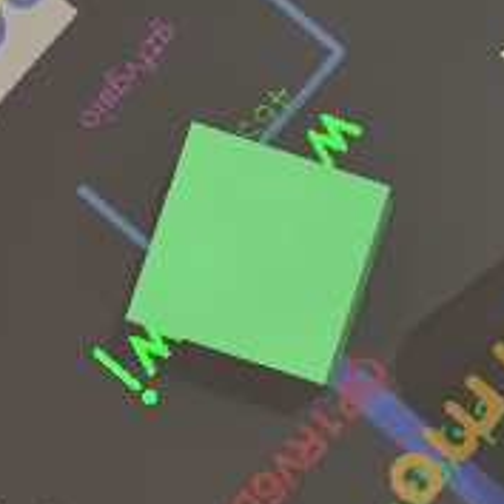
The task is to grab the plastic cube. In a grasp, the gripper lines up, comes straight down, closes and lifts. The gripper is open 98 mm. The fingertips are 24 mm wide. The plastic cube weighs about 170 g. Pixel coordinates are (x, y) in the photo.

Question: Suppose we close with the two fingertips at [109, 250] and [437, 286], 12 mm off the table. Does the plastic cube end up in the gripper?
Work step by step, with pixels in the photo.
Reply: Way in: clear.
The fingers overlap it by 45 mm from their tips.
Width at the pads: 62 mm
Once gripped, the pads press on it about 10° from head-on.
Weight: about 170 g
Center of mass: [265, 260], 1 mm horizontally from the middle of where it's gripped
The pads can hold that.
Answer: Yes.
